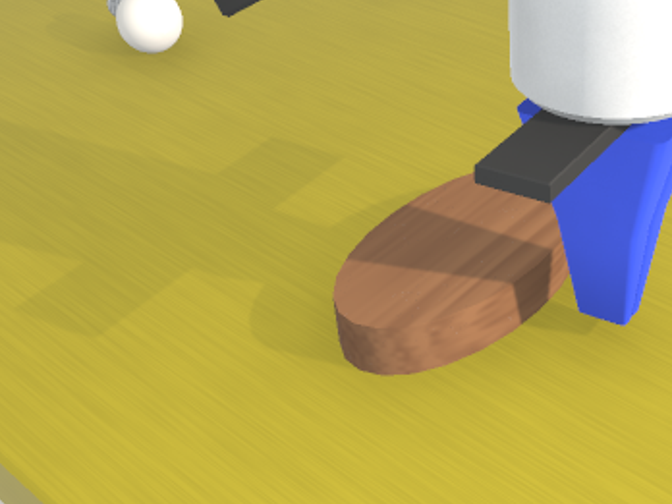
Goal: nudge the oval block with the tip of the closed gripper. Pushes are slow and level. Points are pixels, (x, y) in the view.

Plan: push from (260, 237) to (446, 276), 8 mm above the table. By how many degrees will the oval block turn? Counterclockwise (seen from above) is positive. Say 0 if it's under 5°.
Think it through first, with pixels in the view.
In the view, it goes mostly right.
The center of mass is at (464, 260).
The push's line passes below the center of mass.
Pushing right, below the center of mass, turns it counterclockwise.
Answer: 13
